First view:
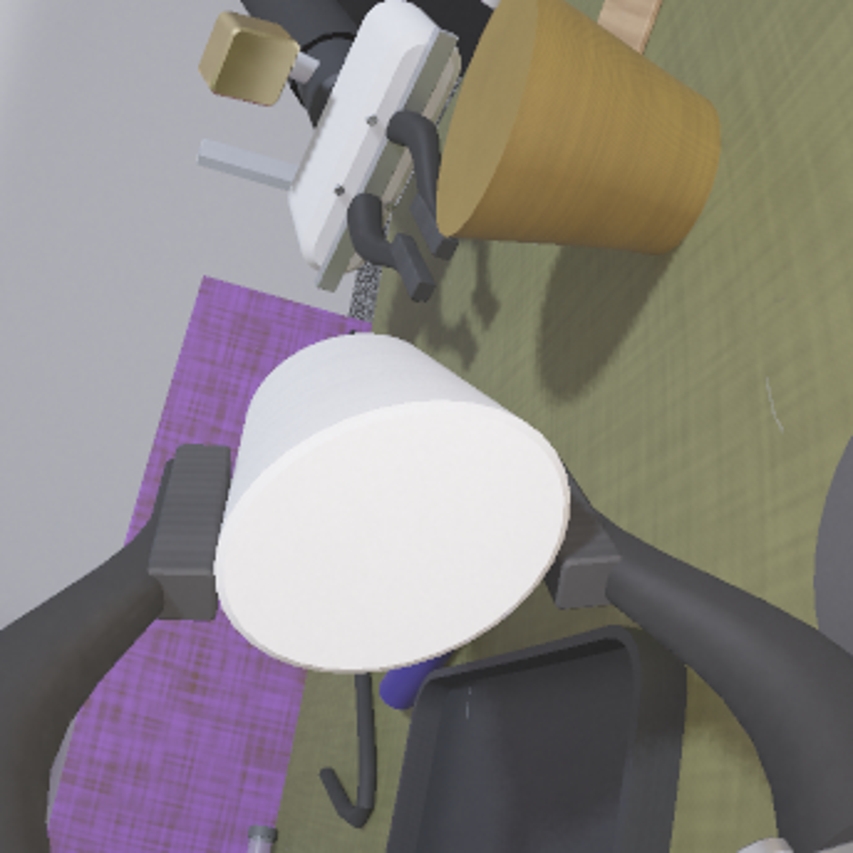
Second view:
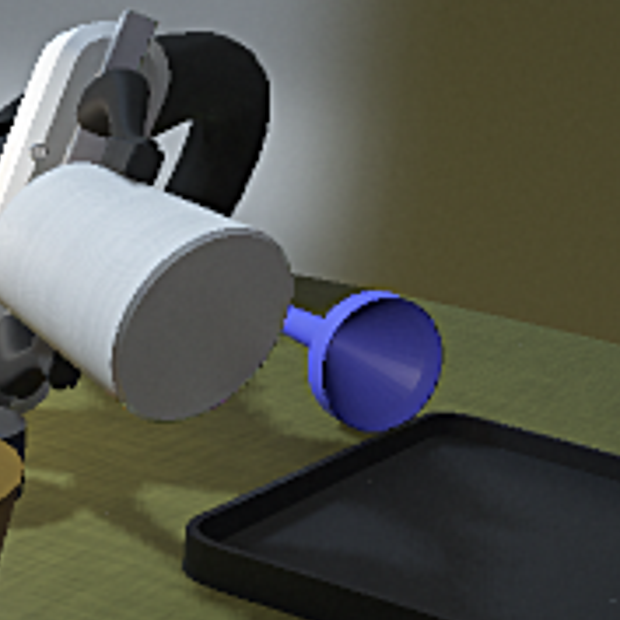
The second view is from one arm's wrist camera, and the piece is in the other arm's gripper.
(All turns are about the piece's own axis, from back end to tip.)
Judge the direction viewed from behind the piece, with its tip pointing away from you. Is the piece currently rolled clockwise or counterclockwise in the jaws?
Counterclockwise
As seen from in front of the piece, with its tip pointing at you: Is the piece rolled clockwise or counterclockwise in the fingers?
Clockwise
